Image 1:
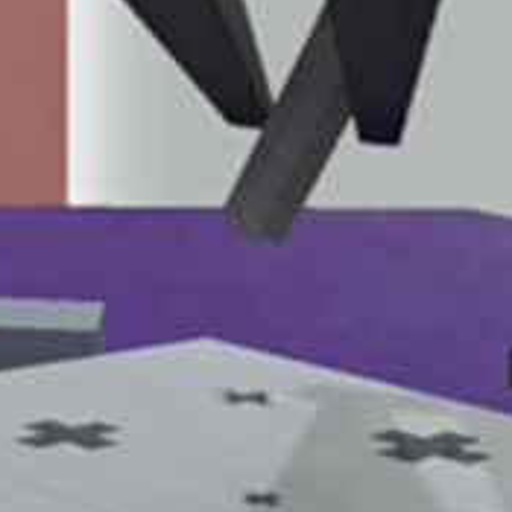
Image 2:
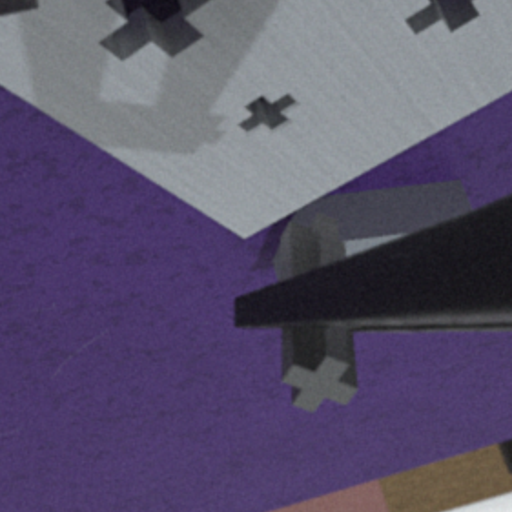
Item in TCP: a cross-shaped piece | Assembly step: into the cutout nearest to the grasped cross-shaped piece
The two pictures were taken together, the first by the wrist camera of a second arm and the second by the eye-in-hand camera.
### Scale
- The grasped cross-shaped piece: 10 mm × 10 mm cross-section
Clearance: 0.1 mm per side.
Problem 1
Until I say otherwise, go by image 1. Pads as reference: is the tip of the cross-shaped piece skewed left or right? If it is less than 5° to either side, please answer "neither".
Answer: left
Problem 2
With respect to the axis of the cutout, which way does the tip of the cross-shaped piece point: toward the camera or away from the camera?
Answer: away
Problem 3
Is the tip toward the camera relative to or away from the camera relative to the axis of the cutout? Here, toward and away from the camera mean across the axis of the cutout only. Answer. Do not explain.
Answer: toward
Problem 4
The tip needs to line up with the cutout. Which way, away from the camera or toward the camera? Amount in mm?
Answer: away, 1 mm
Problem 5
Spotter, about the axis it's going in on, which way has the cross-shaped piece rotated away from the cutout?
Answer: Counterclockwise
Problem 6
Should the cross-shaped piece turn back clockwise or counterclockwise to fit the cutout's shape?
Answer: clockwise
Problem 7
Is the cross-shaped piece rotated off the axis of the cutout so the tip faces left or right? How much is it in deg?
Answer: left, 21.9°
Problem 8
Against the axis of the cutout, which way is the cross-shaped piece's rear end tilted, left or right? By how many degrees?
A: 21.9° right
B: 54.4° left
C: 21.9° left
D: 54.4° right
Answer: A
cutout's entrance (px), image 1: [248, 395]
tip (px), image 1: [254, 224]
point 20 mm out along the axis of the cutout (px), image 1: [253, 265]
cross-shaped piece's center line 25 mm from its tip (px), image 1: [329, 78]
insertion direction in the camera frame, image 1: [-0.08, 0.95, 0.31]
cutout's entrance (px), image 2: [267, 115]
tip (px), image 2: [312, 239]
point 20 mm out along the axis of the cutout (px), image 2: [299, 211]
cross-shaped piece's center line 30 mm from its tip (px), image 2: [318, 359]
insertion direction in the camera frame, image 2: [-0.22, -0.90, 0.37]
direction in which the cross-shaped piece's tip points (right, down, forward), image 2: [0.09, -0.68, 0.73]
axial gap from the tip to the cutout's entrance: 26 mm
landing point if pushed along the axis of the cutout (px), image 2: [269, 111]
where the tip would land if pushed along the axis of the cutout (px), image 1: [247, 397]
